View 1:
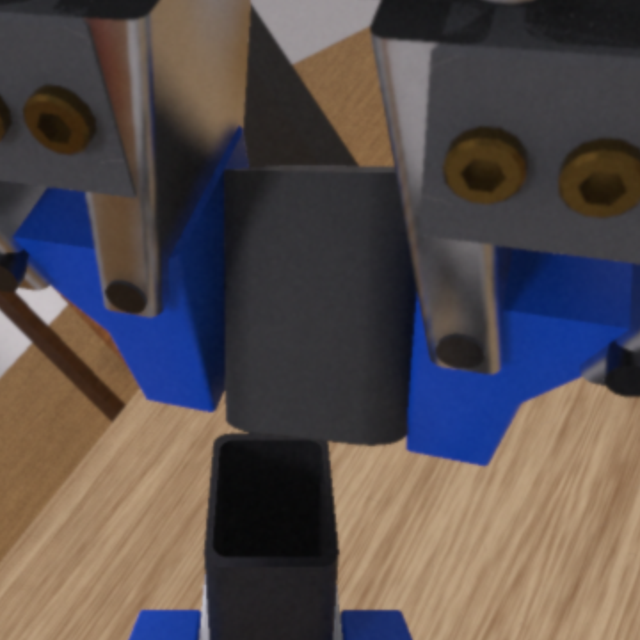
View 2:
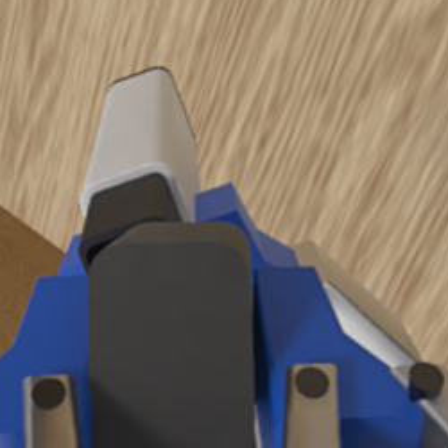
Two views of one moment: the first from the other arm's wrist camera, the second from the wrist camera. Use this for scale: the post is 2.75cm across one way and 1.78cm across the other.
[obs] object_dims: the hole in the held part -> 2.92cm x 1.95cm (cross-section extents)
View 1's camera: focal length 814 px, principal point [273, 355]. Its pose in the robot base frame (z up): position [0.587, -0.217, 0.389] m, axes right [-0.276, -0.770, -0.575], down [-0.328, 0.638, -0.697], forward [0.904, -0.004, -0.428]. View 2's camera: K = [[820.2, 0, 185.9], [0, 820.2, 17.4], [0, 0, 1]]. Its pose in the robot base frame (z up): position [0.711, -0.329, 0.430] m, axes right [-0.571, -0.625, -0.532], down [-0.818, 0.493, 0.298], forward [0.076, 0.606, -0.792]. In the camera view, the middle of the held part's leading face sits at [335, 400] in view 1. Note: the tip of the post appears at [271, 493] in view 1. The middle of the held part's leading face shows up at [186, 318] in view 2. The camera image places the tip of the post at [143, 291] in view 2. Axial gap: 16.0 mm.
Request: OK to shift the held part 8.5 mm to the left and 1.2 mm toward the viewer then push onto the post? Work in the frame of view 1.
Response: No. Swing the held part's rear end 19 degrees toward the viewer, pivoting on its leading end. Twist it 18 degrees anticlockwise, as seen from its rear end. Then make that move, and guide it straight on.
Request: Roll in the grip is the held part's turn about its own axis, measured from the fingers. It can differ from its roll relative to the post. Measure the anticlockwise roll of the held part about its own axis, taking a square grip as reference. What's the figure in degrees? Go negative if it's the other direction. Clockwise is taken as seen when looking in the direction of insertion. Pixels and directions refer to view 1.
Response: -1
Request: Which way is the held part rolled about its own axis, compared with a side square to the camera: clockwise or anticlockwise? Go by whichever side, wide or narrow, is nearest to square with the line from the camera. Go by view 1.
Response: clockwise
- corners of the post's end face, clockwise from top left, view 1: [214, 433], [327, 433], [340, 567], [202, 567]
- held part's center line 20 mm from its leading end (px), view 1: [340, 249]
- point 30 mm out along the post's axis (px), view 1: [271, 311]
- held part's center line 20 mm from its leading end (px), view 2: [176, 346]
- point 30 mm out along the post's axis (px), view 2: [138, 387]
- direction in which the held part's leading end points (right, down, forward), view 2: [0.08, 0.15, 0.99]
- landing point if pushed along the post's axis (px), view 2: [184, 274]
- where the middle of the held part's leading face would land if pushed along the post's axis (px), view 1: [330, 490]
